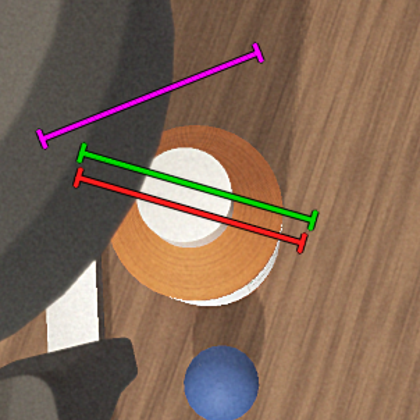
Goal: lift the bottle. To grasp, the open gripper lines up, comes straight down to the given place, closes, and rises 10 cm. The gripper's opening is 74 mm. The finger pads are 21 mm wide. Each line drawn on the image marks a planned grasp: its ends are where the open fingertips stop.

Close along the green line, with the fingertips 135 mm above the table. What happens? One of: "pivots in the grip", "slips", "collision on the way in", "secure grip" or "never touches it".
secure grip
